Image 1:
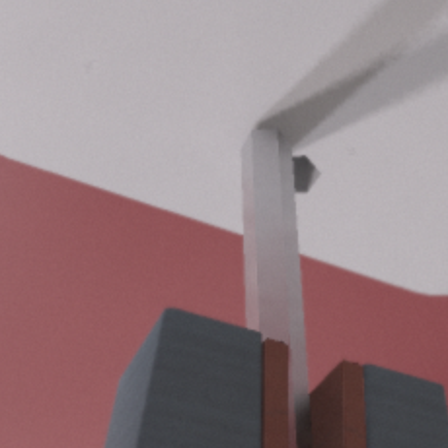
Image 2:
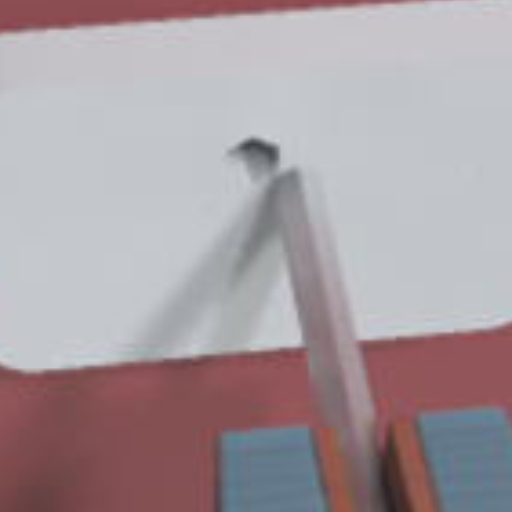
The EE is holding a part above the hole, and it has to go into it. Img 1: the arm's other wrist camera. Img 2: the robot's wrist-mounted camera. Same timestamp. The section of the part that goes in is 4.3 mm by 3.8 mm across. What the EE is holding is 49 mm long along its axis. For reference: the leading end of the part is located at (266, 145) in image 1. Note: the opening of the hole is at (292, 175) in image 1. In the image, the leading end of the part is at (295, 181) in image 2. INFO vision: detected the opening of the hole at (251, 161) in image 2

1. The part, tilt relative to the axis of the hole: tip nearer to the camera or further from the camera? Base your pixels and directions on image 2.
nearer
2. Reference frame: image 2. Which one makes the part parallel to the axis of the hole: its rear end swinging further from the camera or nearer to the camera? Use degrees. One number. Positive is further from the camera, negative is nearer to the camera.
-5
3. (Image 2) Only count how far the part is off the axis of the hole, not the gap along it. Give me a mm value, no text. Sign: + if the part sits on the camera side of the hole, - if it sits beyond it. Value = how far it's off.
-3.0
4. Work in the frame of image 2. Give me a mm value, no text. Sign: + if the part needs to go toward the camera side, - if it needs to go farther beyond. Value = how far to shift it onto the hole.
3.0
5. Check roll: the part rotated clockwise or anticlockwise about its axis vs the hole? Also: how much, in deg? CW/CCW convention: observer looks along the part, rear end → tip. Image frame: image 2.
0 degrees
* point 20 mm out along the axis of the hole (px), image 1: (295, 361)
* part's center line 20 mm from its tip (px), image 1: (275, 322)
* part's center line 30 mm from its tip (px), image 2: (363, 497)
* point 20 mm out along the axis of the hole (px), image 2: (291, 349)
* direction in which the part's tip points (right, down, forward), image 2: [-0.13, -0.87, 0.48]
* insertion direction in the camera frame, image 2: [-0.13, -0.82, 0.56]
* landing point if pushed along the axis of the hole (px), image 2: (295, 178)
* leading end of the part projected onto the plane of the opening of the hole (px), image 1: (266, 142)
